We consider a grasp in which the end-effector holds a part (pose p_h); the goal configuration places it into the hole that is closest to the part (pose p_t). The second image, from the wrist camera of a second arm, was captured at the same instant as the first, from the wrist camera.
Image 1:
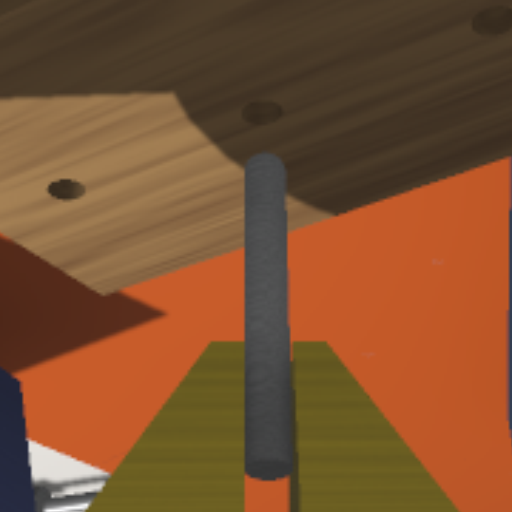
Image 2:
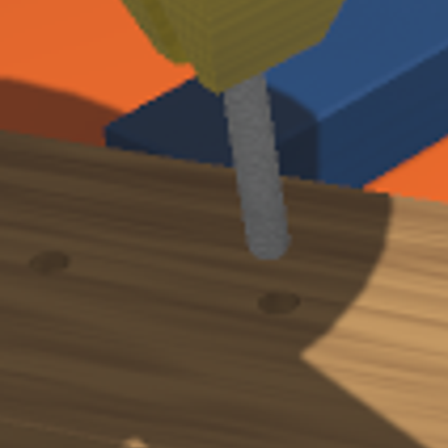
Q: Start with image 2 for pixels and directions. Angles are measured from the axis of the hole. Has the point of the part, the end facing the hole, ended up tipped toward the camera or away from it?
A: Away from it

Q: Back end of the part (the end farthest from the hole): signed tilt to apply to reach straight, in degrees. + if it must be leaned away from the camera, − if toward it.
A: 5°

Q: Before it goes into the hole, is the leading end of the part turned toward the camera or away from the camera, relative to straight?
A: away

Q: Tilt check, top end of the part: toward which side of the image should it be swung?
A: Right
